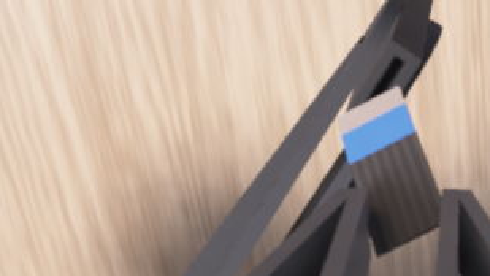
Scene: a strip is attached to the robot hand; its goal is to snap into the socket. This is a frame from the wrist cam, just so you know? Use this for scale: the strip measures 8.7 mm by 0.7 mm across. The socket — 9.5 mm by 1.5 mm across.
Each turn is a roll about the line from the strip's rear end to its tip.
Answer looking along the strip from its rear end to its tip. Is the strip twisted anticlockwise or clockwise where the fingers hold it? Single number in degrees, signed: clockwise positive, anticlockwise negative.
-23
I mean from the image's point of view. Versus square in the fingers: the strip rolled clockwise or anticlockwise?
anticlockwise
